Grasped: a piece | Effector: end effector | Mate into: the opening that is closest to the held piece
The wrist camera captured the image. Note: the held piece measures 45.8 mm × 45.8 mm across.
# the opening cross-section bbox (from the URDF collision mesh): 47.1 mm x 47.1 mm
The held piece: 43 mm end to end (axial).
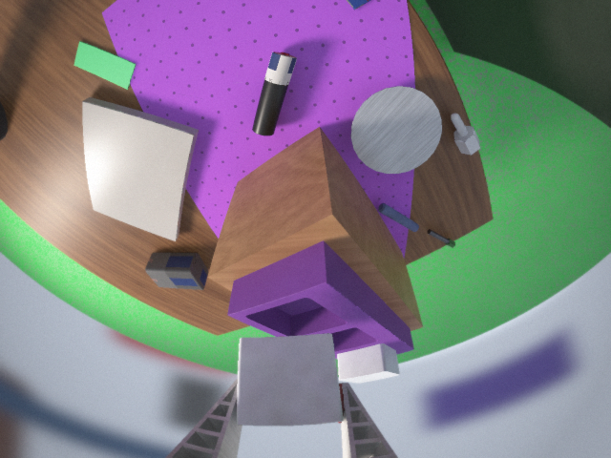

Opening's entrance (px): (297, 321)
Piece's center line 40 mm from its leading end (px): (292, 419)
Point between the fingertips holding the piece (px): (292, 390)
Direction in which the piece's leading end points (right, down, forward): [-0.07, -0.69, 0.72]
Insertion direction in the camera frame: [-0.01, -0.72, 0.70]
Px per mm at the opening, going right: 1.6
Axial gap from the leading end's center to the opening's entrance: 20.3 mm
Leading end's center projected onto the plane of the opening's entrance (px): (289, 318)
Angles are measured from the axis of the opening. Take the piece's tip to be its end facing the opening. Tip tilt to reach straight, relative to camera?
2° toward the camera.
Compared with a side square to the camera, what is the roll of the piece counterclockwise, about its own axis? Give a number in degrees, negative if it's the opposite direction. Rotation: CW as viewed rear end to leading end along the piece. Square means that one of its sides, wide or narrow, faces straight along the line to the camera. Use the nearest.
4
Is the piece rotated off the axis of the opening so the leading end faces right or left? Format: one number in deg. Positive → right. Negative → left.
-4
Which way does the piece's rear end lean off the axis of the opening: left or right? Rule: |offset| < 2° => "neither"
Right
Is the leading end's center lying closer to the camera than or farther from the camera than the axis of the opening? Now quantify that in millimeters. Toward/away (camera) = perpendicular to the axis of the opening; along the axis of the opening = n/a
Closer, 4.7 mm
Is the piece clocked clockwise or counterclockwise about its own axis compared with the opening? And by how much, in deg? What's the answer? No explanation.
Clockwise, 34°
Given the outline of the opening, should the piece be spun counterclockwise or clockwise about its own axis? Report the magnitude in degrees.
Counterclockwise, 34°
